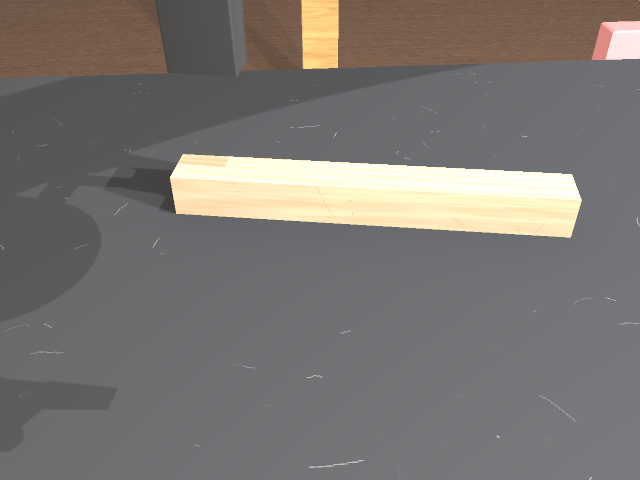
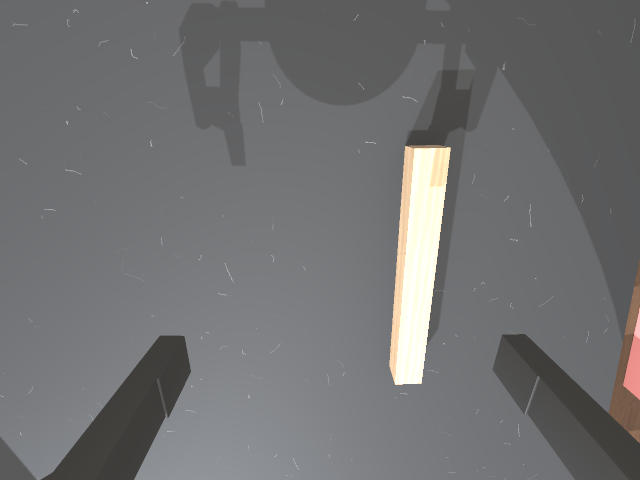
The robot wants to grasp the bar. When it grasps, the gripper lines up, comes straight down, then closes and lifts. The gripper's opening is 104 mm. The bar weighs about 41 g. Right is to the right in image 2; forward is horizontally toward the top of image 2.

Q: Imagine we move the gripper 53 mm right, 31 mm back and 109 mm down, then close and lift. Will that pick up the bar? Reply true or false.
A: true

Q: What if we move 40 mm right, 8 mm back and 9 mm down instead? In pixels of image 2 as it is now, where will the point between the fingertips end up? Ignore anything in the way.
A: (448, 351)

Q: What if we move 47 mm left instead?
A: (202, 354)

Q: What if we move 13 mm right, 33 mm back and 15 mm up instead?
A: (384, 462)

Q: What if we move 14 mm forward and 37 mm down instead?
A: (337, 267)
